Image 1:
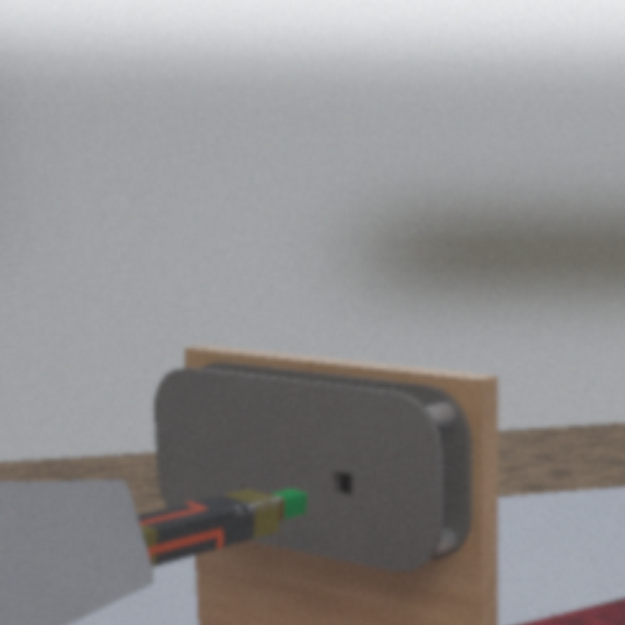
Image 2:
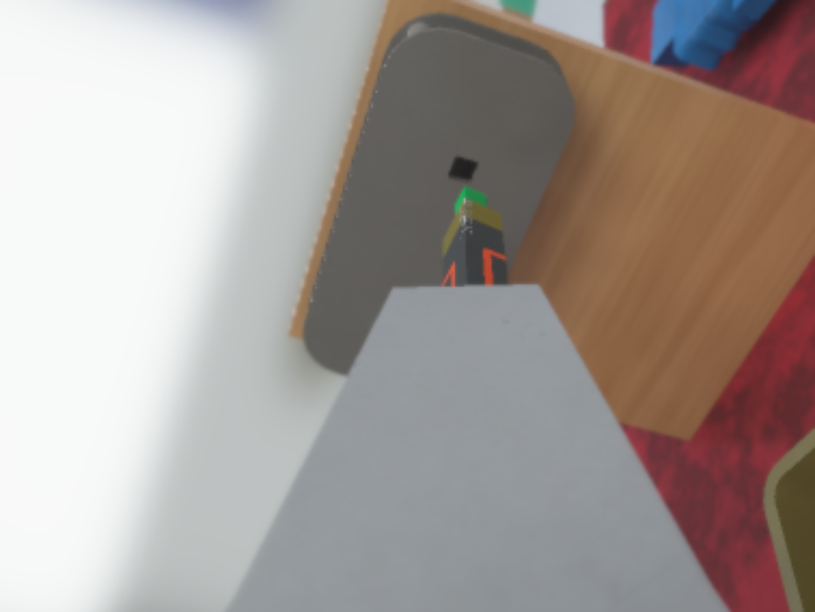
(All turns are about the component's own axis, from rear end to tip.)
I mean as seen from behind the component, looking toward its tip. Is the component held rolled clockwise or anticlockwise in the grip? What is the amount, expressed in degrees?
26° clockwise
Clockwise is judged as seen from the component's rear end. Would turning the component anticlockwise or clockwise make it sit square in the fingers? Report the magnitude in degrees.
26° anticlockwise
